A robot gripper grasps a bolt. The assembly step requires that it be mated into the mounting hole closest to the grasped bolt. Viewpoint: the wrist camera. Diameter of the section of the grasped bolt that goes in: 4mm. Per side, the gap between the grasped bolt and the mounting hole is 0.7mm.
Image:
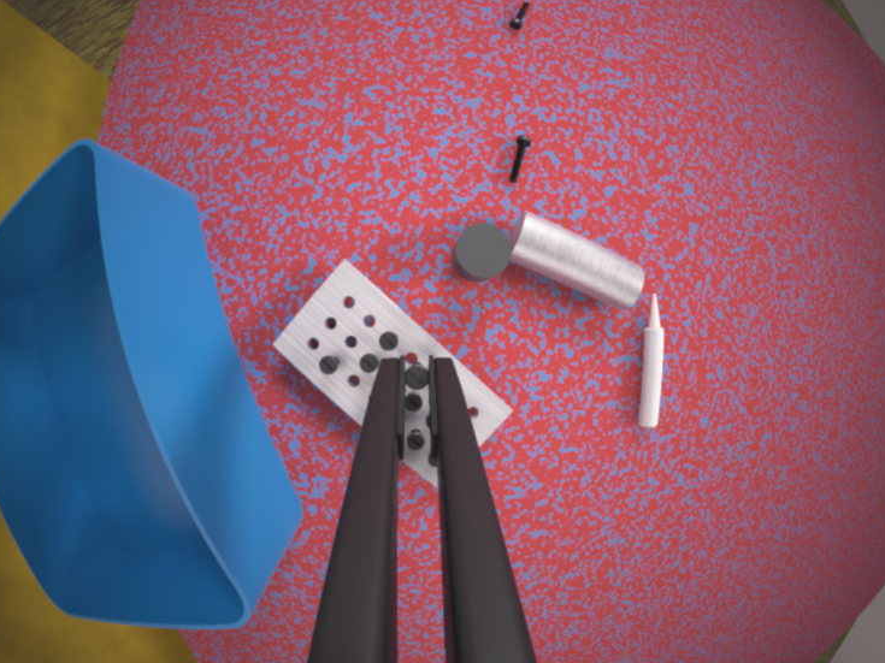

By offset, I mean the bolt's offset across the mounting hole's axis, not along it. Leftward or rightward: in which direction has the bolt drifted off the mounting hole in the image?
Rightward

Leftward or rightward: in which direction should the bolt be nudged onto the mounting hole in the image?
Leftward

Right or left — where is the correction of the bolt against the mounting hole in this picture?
Left

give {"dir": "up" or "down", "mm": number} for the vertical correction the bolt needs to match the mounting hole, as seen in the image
{"dir": "up", "mm": 1}

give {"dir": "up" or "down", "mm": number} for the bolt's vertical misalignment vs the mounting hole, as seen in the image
{"dir": "down", "mm": 1}

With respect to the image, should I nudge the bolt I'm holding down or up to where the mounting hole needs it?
up
